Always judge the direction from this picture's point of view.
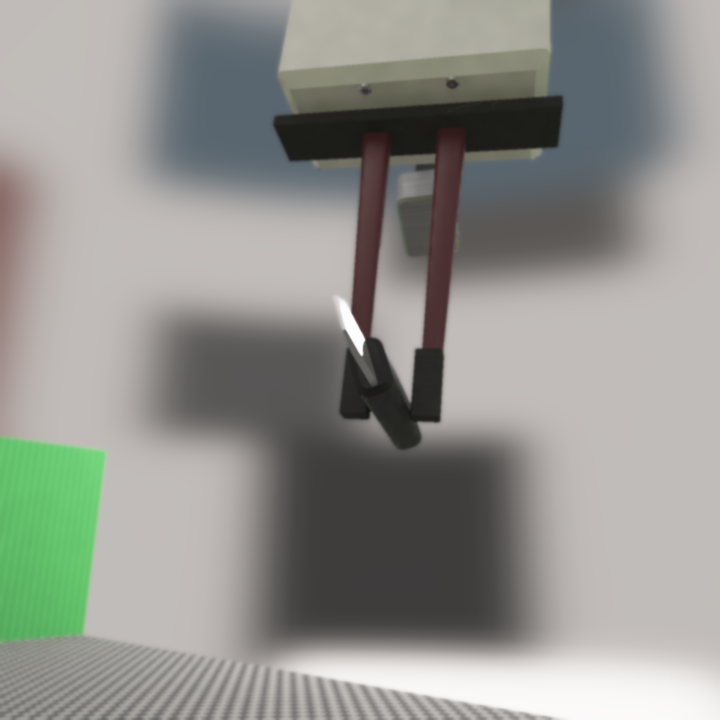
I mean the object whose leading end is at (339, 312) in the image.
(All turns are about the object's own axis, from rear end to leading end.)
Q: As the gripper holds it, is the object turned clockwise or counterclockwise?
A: counterclockwise

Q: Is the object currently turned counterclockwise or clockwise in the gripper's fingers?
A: counterclockwise
